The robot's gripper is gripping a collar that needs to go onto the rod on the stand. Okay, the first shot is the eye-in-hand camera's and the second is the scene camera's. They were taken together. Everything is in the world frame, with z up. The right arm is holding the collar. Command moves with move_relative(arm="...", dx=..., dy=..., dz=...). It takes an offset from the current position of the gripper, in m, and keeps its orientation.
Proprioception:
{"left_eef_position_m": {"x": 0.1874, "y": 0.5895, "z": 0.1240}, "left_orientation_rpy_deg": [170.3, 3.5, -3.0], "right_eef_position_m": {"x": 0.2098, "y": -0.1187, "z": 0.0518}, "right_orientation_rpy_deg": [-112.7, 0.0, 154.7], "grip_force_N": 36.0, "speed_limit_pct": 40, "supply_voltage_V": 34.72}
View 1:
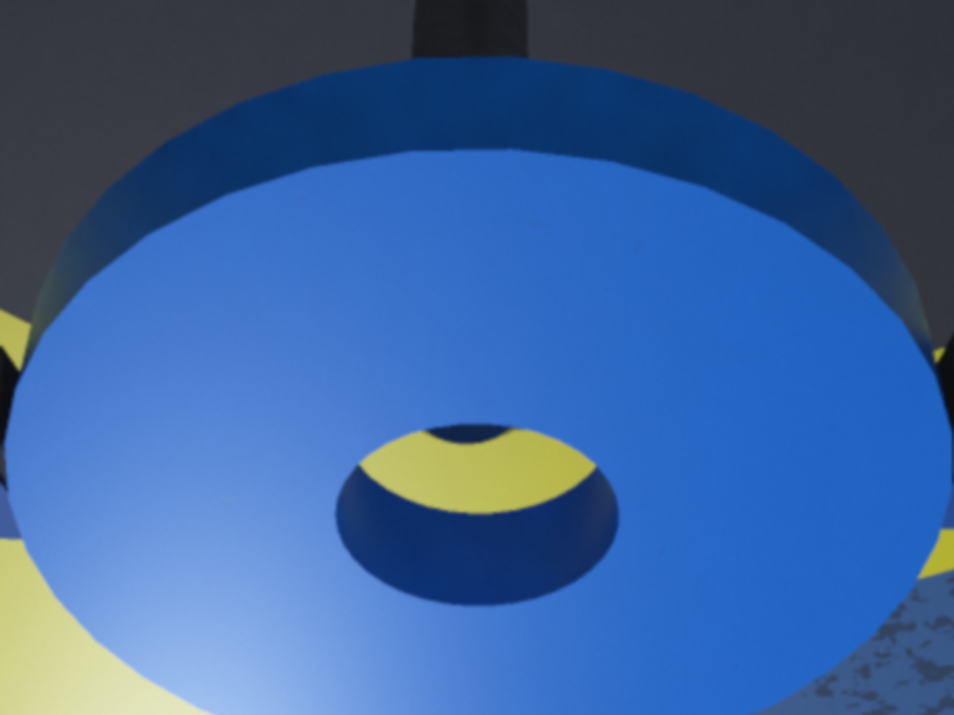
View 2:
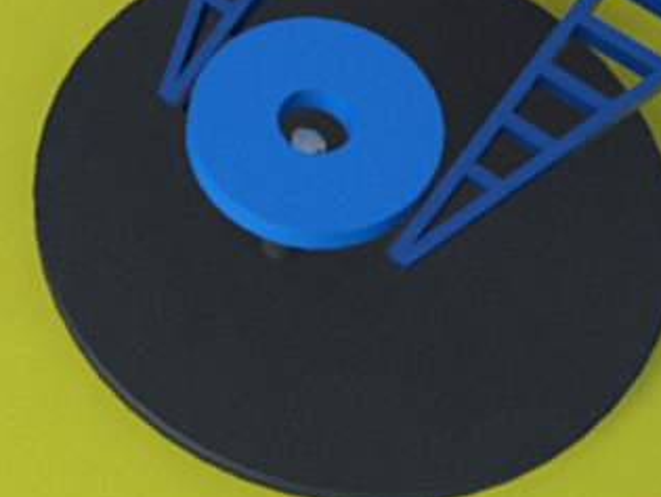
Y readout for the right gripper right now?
-0.1187
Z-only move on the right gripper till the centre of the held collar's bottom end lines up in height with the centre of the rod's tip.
move_relative(arm="right", dx=0.0000, dy=0.0000, dz=-0.0013)
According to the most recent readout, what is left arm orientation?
[170.3, 3.5, -3.0]
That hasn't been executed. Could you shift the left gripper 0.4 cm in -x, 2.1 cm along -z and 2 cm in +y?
move_relative(arm="left", dx=-0.0040, dy=0.0200, dz=-0.0210)
